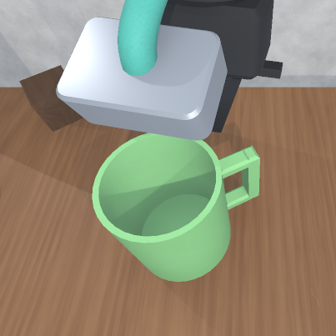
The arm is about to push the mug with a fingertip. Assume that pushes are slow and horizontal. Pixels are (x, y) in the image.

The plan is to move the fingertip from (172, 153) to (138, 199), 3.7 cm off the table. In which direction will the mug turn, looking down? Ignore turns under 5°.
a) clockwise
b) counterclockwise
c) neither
b
